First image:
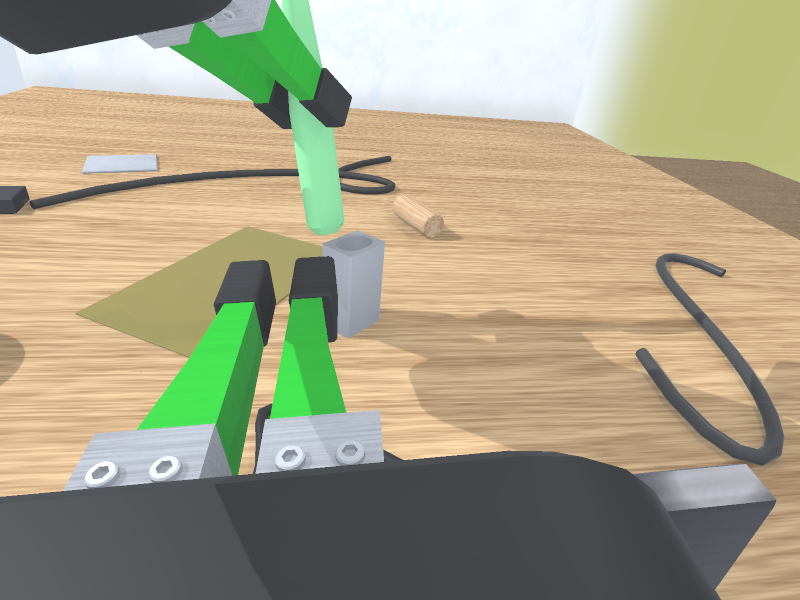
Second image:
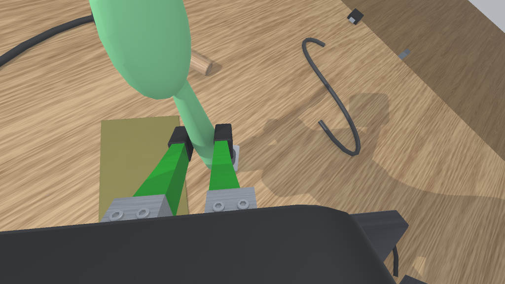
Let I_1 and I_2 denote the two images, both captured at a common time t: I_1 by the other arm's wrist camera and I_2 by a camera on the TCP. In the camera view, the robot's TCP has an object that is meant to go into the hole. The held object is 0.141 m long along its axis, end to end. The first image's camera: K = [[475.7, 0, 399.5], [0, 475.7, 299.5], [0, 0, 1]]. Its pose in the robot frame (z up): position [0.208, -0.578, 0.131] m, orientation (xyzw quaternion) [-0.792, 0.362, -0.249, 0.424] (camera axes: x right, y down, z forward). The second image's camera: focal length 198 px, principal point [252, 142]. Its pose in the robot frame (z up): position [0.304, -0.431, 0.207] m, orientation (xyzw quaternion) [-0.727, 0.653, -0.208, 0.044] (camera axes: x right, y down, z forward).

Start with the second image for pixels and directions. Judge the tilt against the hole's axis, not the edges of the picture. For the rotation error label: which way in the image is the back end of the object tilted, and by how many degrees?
Left, 11°
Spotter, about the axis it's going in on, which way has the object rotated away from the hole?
Clockwise
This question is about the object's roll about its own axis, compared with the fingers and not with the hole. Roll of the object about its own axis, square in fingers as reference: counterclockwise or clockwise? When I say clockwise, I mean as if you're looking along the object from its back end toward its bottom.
Clockwise
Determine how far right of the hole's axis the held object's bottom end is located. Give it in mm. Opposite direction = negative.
-9
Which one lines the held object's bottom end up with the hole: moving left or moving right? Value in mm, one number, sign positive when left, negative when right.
-9
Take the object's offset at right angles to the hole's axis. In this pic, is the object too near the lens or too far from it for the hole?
Too near
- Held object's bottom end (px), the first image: [327, 232]
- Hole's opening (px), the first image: [354, 243]
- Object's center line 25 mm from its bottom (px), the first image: [319, 174]
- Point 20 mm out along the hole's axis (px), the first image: [356, 199]
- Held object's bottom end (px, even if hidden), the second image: [215, 161]
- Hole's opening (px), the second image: [228, 156]
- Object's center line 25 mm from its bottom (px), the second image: [211, 152]
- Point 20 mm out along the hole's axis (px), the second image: [232, 149]
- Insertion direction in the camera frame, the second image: [-0.25, 0.34, 0.91]
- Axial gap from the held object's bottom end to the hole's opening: 3 mm
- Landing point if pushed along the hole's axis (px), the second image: [215, 162]
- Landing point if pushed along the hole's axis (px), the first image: [327, 239]
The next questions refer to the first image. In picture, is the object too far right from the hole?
No
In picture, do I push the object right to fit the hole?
Yes
